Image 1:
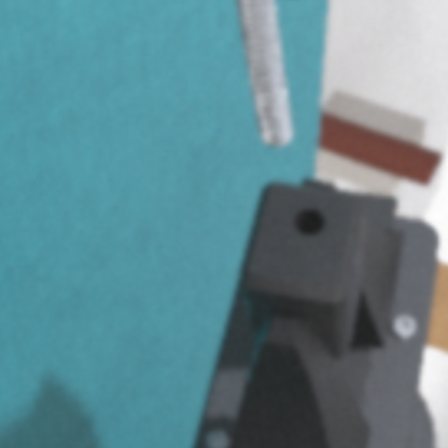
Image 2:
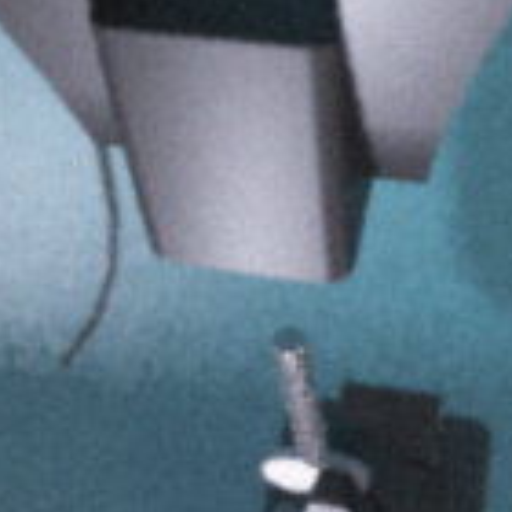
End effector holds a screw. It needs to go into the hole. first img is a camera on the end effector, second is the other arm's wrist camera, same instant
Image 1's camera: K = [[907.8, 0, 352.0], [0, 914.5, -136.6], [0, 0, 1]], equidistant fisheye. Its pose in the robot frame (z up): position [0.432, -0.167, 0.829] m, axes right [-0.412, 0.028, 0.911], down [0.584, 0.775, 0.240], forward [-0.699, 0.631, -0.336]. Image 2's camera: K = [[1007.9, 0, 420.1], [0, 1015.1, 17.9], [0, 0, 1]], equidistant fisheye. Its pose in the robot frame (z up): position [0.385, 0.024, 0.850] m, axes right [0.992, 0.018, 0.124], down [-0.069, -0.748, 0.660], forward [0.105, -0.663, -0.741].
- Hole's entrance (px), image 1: (309, 222)
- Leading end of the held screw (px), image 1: (276, 134)
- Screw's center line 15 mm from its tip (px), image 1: (264, 60)
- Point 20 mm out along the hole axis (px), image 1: (304, 150)
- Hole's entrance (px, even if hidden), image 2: (241, 213)
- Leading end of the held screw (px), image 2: (289, 340)
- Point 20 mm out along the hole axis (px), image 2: (263, 333)
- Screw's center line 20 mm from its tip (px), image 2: (306, 420)
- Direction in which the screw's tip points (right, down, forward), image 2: [0.00, -0.75, -0.66]
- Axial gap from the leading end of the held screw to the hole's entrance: 25 mm
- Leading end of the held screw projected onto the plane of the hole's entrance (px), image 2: (266, 190)
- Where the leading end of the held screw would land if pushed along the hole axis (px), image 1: (287, 228)
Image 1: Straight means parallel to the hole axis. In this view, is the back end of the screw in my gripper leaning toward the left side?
Yes
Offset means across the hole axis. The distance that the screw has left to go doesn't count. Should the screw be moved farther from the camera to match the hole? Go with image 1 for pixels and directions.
Yes
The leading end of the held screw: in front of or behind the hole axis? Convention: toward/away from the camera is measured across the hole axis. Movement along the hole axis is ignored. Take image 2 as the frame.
Behind
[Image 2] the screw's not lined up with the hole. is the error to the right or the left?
to the right
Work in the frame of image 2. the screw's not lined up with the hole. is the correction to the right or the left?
to the left
